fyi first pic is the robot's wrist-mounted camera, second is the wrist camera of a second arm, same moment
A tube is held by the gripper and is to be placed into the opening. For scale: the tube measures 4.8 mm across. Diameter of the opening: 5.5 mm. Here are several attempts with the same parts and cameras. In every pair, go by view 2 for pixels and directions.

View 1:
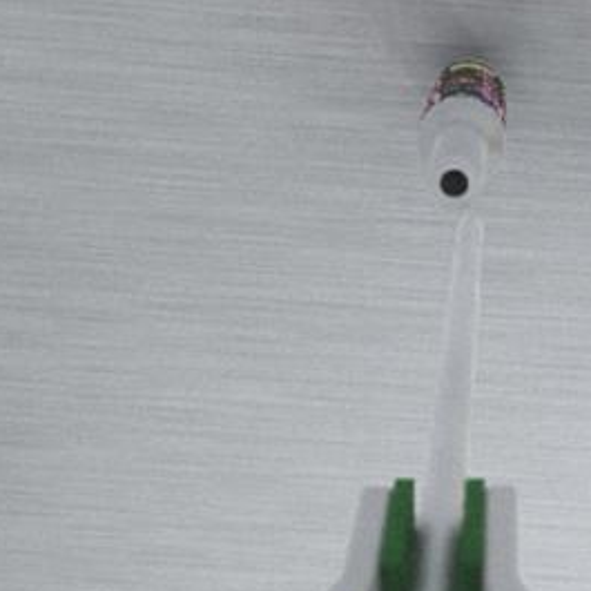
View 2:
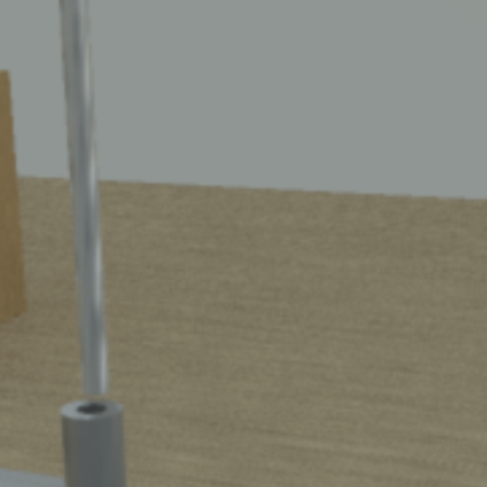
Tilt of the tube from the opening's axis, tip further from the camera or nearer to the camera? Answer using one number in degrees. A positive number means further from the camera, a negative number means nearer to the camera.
0
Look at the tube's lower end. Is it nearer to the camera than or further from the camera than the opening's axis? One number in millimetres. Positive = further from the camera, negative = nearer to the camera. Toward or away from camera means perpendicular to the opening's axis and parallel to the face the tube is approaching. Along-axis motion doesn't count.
8.6

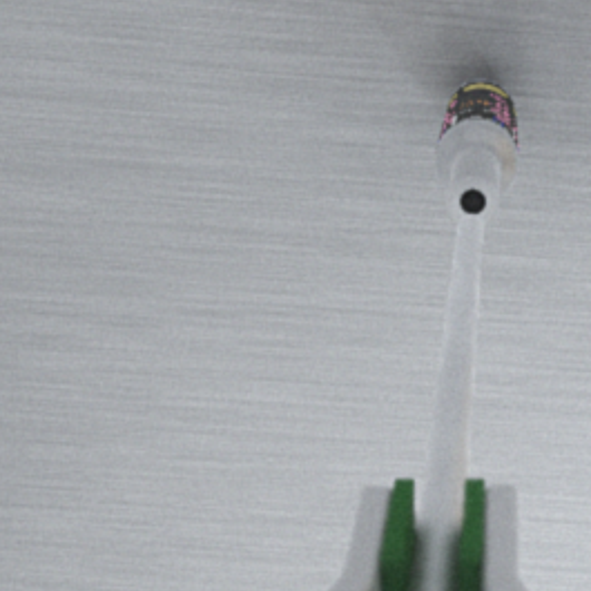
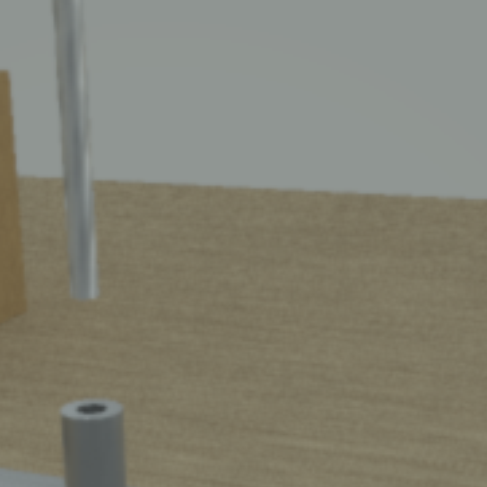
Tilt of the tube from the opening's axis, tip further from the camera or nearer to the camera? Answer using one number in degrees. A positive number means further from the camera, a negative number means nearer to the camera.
0
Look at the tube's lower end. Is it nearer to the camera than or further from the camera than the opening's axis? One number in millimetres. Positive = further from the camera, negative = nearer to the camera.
0.0

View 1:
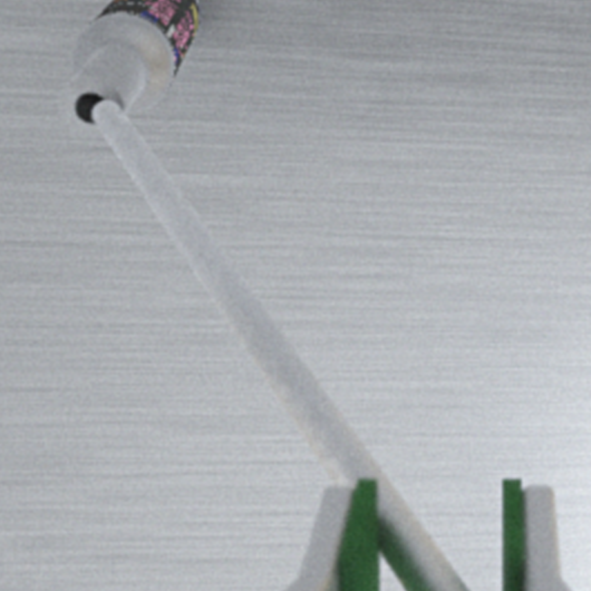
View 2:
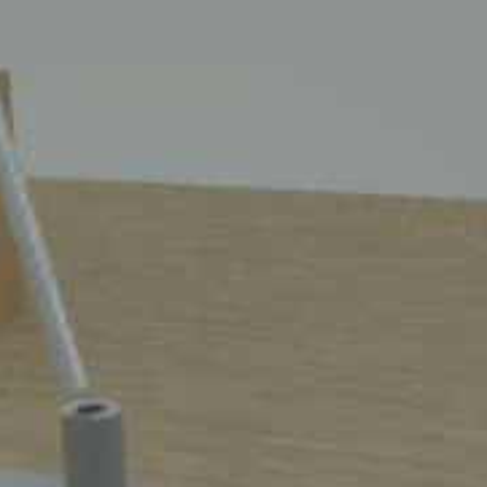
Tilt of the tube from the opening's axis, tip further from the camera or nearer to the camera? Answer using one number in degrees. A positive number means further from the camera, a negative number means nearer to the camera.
-17
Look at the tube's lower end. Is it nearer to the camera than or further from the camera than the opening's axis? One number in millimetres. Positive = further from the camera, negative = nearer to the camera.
1.6
